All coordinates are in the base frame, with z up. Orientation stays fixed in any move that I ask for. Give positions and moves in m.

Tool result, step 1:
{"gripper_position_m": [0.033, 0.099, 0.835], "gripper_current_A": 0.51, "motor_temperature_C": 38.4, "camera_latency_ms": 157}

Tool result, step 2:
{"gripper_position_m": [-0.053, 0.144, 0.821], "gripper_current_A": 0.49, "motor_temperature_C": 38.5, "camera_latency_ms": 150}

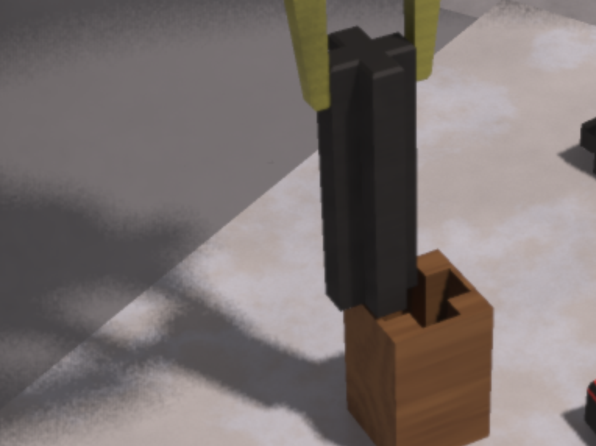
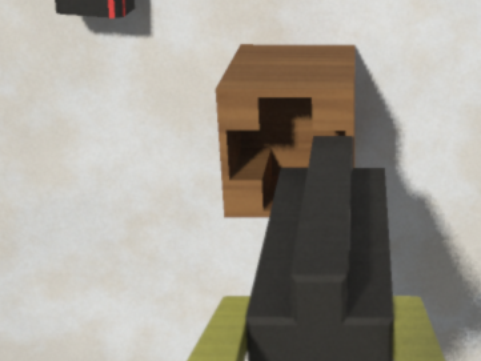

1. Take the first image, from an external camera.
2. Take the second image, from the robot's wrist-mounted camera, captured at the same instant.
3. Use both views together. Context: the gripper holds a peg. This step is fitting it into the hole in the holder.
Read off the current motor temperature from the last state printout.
38.5 C
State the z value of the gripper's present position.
0.821
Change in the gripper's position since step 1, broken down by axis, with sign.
[-0.086, 0.045, -0.014]
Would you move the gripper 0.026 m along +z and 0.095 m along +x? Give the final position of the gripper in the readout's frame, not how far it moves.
[0.042, 0.144, 0.847]
